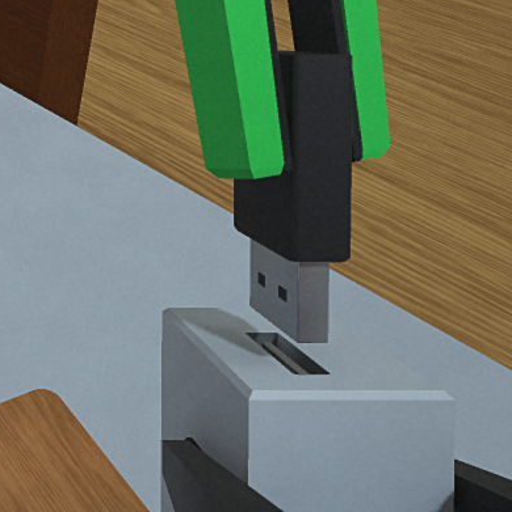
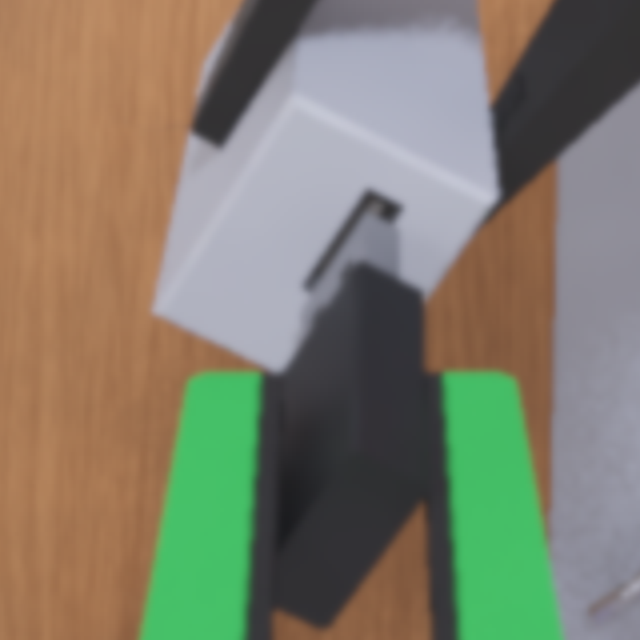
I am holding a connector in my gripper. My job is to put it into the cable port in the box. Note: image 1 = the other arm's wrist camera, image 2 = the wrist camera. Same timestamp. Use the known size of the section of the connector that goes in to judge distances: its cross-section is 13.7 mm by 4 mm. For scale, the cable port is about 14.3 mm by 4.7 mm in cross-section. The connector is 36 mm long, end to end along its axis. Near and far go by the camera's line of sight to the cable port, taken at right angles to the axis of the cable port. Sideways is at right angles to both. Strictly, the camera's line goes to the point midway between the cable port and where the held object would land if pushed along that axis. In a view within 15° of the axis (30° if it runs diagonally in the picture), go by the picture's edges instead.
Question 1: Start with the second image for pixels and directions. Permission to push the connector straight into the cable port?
Yes. It's lined up and straight, so guide it straight in.
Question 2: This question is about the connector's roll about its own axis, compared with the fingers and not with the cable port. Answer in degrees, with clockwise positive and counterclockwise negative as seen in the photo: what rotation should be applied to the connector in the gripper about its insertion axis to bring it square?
-30°
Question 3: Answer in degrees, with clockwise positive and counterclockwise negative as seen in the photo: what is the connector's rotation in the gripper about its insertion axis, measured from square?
+30°
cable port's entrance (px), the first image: (285, 352)
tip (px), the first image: (286, 324)
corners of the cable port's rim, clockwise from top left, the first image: (244, 332), (277, 332), (331, 374), (294, 374)
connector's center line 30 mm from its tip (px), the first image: (289, 98)
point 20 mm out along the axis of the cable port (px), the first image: (286, 201)
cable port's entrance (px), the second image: (352, 247)
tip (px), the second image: (350, 269)
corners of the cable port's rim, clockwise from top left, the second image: (367, 186), (406, 206), (337, 307), (299, 288)
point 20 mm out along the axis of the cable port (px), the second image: (347, 379)
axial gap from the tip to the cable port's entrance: 4 mm
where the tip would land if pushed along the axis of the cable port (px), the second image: (351, 247)
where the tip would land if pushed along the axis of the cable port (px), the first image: (286, 352)
